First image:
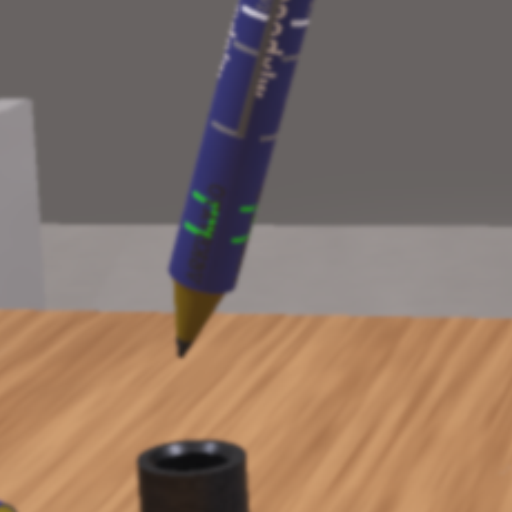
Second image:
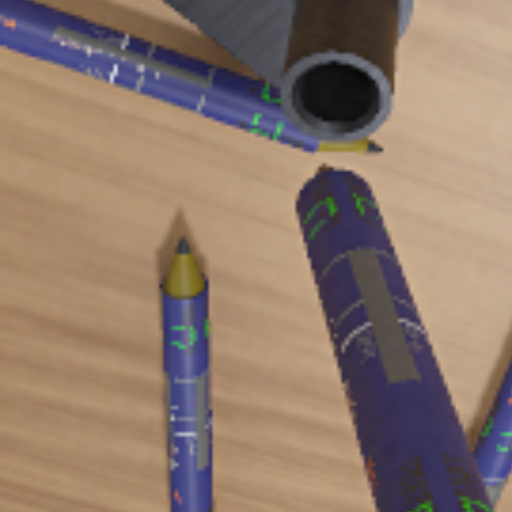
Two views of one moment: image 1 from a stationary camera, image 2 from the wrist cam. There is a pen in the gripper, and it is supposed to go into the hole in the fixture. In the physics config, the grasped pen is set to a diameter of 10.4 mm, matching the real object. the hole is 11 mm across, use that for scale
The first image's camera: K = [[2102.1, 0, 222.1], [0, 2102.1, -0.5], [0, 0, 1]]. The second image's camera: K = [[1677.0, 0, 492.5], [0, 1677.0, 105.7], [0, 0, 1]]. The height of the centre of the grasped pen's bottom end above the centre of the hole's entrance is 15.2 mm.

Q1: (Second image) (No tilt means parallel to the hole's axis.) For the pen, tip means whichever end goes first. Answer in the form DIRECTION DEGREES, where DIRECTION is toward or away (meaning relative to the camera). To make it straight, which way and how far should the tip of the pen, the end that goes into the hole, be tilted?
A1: toward 18
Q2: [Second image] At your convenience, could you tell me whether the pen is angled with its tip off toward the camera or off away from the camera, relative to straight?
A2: Away
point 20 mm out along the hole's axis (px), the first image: (183, 326)
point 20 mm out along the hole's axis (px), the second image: (325, 185)
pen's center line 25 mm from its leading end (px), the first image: (221, 205)
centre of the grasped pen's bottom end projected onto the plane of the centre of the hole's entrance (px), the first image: (186, 455)
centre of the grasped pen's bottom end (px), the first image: (180, 356)
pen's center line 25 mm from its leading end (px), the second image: (347, 243)
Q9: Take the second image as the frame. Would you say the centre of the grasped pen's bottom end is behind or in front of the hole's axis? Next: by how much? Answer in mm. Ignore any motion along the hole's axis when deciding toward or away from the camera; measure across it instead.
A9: 0.7 mm behind
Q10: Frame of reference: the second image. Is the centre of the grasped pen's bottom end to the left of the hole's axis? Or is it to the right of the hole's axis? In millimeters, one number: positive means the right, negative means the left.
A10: -0.7
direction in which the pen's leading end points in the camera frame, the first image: [-0.24, 0.93, 0.27]
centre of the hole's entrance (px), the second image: (336, 98)
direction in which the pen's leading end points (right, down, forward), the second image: [-0.22, -0.35, 0.91]
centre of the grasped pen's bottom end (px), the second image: (322, 167)
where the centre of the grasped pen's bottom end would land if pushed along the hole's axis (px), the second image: (331, 101)
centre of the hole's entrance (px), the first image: (191, 456)
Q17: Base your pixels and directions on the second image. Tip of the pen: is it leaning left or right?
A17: Left.
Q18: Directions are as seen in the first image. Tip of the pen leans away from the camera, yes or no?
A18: Yes
